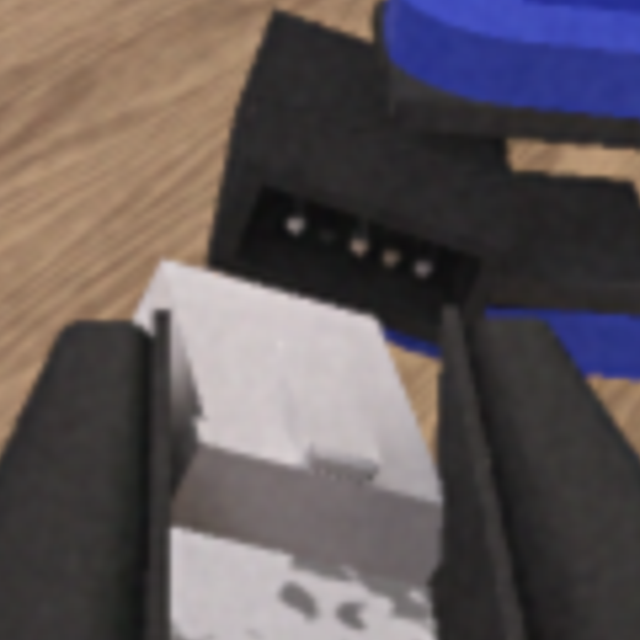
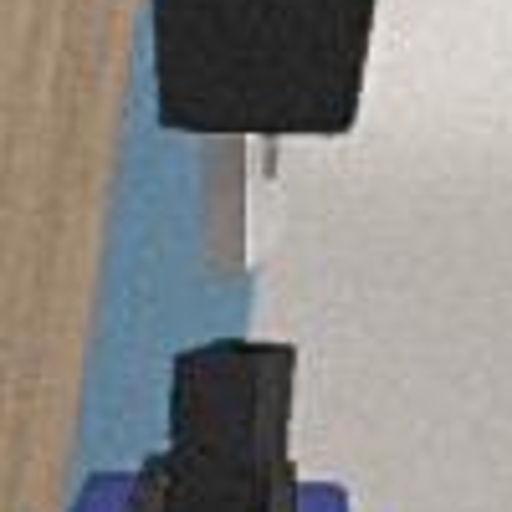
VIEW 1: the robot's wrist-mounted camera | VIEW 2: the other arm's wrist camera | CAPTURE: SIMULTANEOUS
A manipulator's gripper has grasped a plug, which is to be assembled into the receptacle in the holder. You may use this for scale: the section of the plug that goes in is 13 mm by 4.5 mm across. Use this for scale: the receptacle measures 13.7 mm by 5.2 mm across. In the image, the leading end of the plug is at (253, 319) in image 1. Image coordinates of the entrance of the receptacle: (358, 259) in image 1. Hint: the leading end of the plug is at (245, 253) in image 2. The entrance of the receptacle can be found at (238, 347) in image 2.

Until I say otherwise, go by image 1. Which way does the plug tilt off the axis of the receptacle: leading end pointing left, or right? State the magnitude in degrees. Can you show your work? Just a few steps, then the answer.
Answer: Leading end at (253, 319)
10 mm back along its center line: (287, 426)
If it were straight, that would be at (239, 414)
The difference has a component of 48.5 px right
At about 19.5 px/mm, that's 48.5 / 19.5 = 2.5 mm
Its rear end leans asin(2.5 / 10) = 14° that way, so its leading end points left
Answer: Left, 14°

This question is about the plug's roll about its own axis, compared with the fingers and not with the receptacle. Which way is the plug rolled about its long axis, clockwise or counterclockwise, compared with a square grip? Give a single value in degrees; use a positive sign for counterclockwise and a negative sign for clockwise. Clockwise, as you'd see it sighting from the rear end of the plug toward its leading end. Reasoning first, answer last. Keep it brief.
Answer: Across its leading end, its midline runs from (145, 289) to (357, 348)
Square in the fingers, that would run from (136, 330) to (368, 309)
So it's rolled about 23° clockwise
Answer: -23

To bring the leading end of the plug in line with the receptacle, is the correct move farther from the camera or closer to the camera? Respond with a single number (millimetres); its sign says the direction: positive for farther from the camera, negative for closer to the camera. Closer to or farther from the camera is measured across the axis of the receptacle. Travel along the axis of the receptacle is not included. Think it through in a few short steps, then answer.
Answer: Image 1: leading end at (253, 319), receptacle at (358, 259)
Image 2: leading end at (245, 253), receptacle at (238, 347)
Let g be the gap along the axis, d the offset away from image 1's camera, and s the offset to the right in image 1
s ≈ -5.6 mm
In image 1 it looks 3.7 mm out along the axis: 0.46 g + 0.88 d + 0.04 s = 3.7
In image 2 it looks 9.1 mm out along the axis: 0.99 g - 0.11 s = 9.1
Solving: g = 8.6 mm, d = 0.0 mm
Answer: 0.0

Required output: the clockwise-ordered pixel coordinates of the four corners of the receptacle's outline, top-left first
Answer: (262, 183), (485, 259), (452, 333), (232, 259)

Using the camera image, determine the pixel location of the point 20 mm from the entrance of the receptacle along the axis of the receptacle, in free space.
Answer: (346, 442)

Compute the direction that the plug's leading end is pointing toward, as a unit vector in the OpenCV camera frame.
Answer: [-0.20, -0.47, 0.86]

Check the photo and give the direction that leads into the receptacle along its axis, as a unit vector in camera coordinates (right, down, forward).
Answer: [0.05, -0.41, 0.91]

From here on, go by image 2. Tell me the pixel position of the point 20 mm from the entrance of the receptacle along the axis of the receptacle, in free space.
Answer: (253, 128)

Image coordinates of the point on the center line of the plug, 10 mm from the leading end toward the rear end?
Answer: (246, 150)

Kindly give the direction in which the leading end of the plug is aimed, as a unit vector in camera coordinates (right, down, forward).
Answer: [0.00, 0.90, 0.44]

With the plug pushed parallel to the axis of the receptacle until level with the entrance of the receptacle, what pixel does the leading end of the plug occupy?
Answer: (238, 341)

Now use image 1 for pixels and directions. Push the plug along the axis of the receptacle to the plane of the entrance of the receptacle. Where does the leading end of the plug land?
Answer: (263, 248)
